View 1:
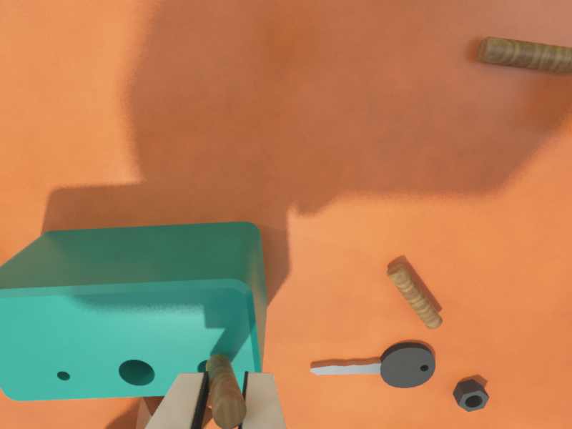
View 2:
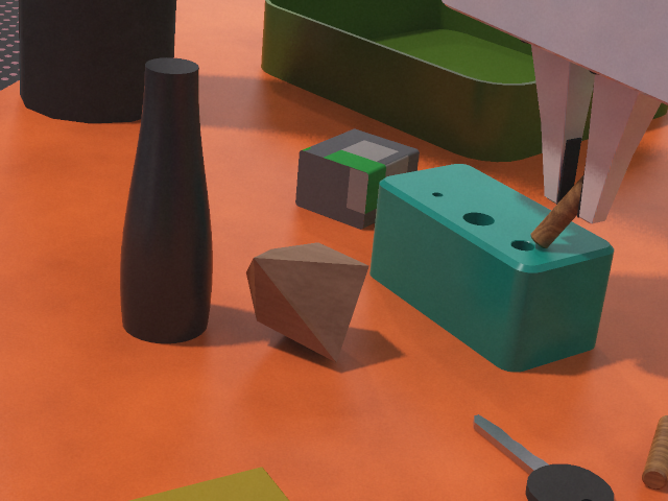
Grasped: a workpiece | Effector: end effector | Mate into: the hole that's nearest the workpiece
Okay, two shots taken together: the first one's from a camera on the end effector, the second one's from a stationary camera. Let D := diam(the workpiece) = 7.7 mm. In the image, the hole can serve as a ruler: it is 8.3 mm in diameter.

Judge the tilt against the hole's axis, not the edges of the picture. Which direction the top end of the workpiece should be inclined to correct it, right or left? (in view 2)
It should be inclined to the left.

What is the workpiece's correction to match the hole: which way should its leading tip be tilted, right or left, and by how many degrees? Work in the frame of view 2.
Right, 31 degrees

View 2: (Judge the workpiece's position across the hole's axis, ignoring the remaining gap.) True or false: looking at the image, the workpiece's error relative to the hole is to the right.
True

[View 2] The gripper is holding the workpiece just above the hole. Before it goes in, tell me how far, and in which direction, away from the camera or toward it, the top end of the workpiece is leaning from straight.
9 degrees, away from the camera
